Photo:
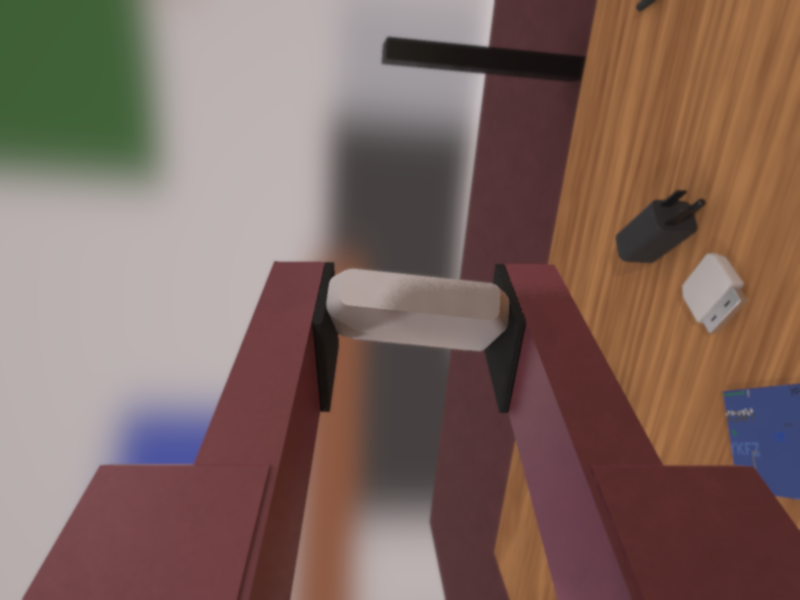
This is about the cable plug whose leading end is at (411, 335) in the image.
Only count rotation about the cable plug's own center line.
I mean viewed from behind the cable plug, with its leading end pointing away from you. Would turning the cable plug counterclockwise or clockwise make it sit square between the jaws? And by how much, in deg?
counterclockwise, 6 degrees
